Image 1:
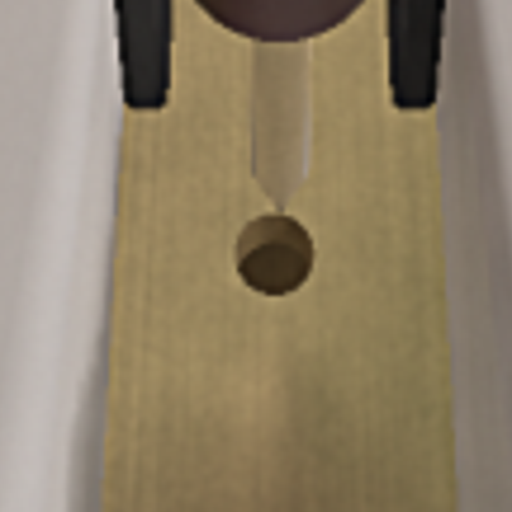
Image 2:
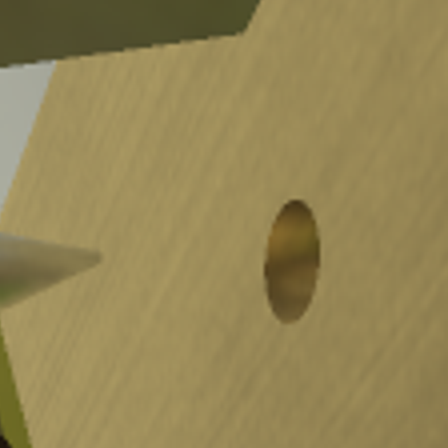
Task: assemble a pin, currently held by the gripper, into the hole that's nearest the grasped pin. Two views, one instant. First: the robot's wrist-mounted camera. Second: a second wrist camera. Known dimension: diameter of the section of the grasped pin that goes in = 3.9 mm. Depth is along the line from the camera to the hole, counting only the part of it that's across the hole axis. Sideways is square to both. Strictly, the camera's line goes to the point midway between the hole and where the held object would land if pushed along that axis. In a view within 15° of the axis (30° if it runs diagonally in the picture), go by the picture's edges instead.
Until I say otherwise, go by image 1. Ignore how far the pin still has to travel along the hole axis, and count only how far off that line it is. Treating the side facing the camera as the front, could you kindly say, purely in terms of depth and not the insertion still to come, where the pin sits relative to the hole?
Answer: In front of it

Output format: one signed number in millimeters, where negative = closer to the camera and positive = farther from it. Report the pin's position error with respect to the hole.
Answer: -2.1
